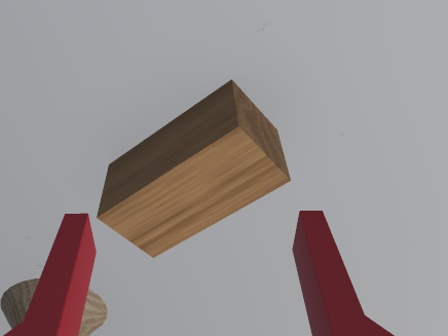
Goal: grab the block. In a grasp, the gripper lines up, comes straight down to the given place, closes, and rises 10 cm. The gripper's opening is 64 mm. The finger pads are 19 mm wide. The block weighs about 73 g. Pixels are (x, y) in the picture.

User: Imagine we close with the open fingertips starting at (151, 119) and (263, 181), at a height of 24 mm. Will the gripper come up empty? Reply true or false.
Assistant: false
